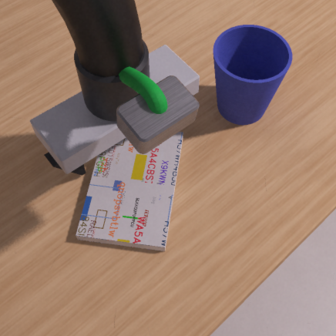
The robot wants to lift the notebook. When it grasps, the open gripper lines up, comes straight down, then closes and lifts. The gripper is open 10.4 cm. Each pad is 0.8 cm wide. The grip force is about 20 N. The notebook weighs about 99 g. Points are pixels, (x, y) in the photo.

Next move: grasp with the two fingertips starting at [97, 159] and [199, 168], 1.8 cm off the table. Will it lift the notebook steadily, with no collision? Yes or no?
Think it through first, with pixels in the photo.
Way in: clear.
Between the pads: nothing. They close 0.6 cm short of it.
Answer: No
